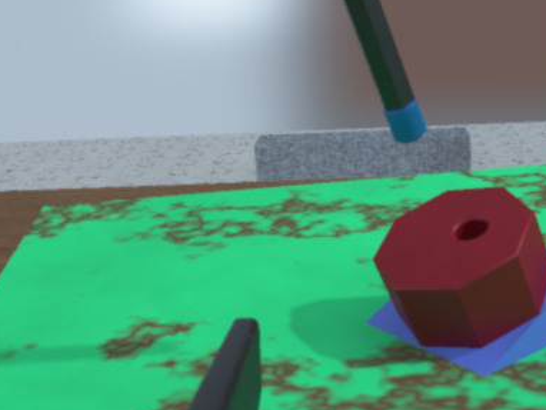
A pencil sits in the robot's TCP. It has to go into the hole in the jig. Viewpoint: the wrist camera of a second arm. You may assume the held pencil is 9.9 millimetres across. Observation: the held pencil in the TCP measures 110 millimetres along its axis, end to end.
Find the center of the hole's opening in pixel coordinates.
(470, 228)

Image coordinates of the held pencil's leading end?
(411, 135)

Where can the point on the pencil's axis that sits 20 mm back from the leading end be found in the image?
(388, 74)

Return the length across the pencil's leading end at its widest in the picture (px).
28 px

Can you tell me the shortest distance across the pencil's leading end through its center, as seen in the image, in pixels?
12 px

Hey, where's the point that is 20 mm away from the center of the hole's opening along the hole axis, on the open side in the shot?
(449, 176)

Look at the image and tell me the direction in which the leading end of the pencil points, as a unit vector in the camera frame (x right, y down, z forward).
[0.34, 0.82, 0.47]

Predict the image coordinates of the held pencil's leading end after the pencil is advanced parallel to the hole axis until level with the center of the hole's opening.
(453, 239)

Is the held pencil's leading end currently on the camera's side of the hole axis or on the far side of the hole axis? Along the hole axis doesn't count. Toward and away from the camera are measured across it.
camera's side

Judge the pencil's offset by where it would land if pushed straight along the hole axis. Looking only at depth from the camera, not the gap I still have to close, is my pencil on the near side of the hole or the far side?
It's on the near side.

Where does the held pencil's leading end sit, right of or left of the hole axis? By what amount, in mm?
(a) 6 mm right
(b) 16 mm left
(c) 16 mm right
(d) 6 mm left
d

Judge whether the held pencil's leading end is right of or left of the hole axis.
left

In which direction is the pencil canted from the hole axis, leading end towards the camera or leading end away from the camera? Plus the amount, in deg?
towards, 2°
